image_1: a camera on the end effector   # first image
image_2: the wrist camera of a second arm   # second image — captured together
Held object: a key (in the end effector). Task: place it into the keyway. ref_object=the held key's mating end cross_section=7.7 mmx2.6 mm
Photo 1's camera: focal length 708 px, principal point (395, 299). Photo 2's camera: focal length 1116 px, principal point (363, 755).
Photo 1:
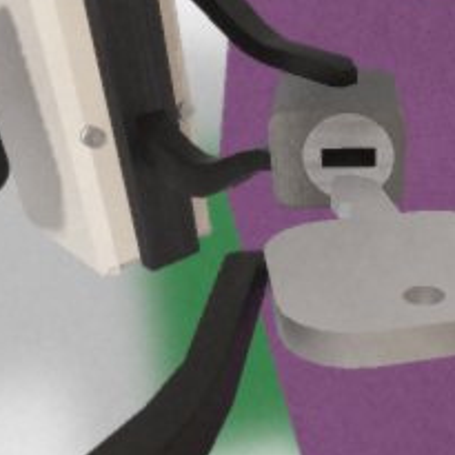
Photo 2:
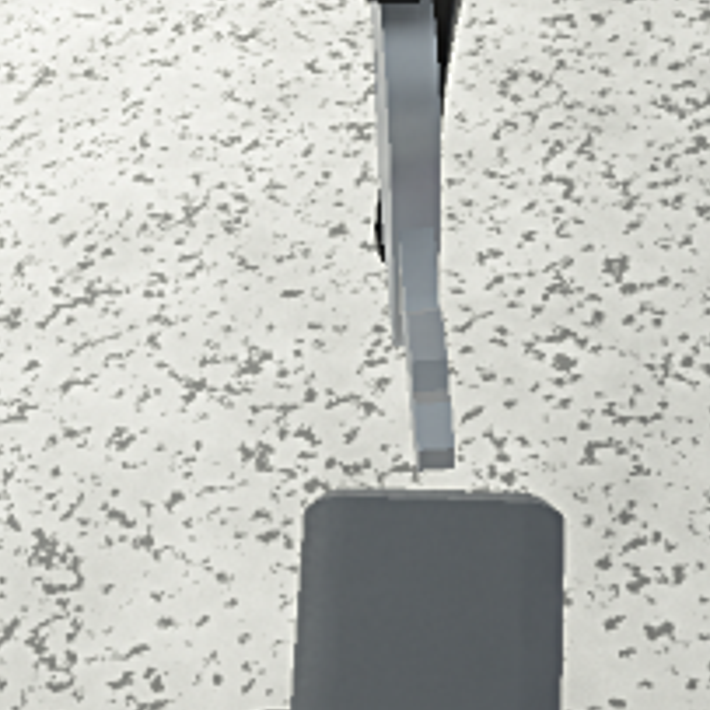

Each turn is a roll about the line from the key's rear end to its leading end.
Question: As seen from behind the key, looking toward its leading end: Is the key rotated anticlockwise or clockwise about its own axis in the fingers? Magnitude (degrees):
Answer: 1 degree anticlockwise
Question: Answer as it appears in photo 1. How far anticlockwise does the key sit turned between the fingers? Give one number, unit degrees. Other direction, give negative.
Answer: 1
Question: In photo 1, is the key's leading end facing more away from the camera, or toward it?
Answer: away
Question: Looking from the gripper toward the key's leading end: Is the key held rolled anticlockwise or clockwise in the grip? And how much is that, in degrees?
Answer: 1 degree anticlockwise
